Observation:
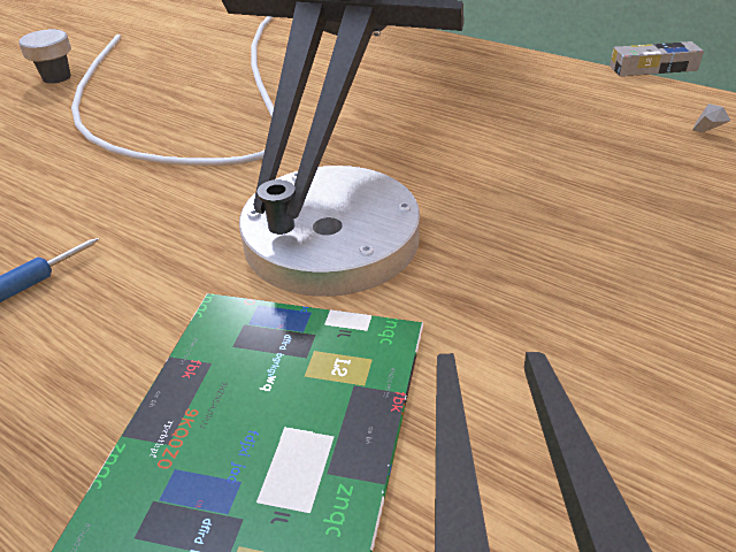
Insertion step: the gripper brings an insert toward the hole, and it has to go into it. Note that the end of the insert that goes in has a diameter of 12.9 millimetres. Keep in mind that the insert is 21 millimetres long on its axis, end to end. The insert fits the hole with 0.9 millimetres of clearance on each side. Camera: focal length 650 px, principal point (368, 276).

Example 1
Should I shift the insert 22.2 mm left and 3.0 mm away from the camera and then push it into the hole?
No. That move goes the wrong way. Shift the insert 22.2 mm right and 3.0 mm away from the camera. Then push it straight in.
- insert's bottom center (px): (281, 226)
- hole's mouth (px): (327, 226)
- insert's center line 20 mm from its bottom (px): (276, 191)
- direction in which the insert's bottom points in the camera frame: [0.03, 0.76, 0.65]
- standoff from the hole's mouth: 5.0 mm
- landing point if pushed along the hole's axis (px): (282, 234)
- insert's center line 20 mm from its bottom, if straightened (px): (276, 191)
